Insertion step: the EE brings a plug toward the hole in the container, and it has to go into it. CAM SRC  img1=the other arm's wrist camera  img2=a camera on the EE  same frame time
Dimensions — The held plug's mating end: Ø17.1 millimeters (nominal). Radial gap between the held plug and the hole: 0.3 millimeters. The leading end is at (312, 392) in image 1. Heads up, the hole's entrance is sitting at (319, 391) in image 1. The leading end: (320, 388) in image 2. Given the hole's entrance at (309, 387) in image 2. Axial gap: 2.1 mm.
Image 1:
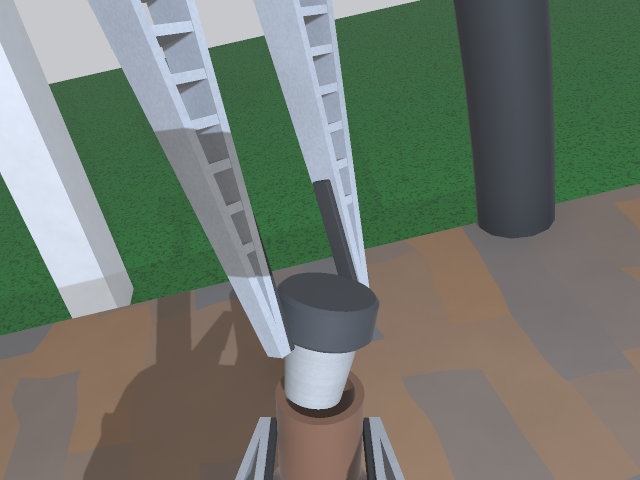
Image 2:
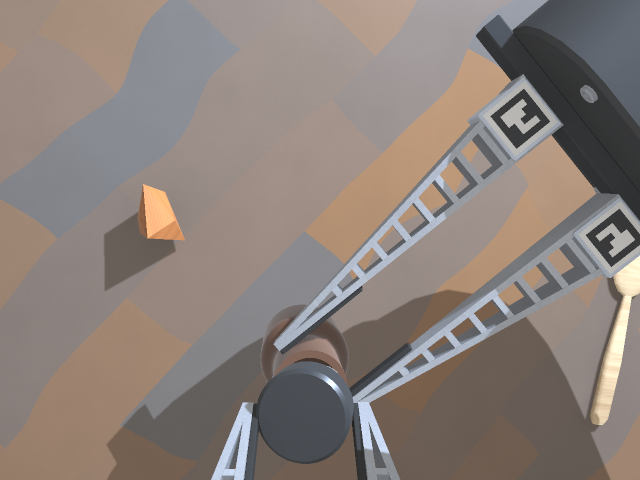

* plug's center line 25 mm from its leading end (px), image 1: (327, 299)
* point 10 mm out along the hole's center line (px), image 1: (319, 360)
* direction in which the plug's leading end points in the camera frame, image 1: [-0.14, 0.94, 0.31]
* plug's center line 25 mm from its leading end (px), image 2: (303, 414)
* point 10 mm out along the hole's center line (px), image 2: (311, 397)
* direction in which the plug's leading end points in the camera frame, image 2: [0.18, -0.02, 0.98]
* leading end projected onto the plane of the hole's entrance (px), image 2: (320, 386)
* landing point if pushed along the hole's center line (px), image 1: (312, 398)
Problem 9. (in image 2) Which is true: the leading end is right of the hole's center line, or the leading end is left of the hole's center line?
right
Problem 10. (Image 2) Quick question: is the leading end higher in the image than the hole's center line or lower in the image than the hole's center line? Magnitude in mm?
0 mm
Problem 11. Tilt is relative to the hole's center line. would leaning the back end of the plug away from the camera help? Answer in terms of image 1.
no
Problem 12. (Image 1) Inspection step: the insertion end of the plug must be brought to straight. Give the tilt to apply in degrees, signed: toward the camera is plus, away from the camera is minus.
-11°
